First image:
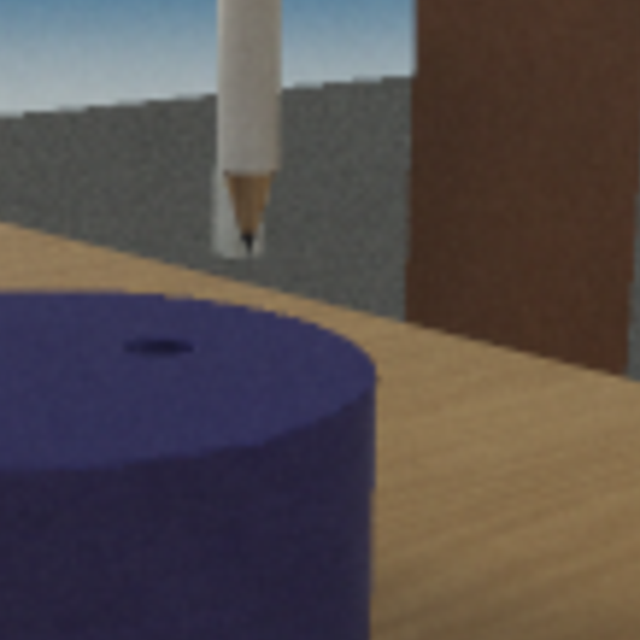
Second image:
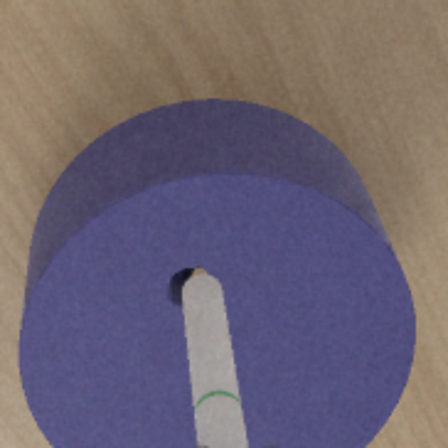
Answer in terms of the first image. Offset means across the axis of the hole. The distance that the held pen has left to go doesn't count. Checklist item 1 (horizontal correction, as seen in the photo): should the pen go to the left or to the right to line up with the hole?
Left
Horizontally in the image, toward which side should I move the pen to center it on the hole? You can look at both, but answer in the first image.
The left.
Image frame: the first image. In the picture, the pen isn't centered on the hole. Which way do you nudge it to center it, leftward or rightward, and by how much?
Leftward, 11 mm
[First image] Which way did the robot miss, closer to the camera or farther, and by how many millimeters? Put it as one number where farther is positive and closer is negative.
+1 mm
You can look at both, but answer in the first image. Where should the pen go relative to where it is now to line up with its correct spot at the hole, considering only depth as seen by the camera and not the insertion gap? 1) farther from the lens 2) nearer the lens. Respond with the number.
2
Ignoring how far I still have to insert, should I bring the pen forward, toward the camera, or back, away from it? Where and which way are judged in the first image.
I should bring it forward.
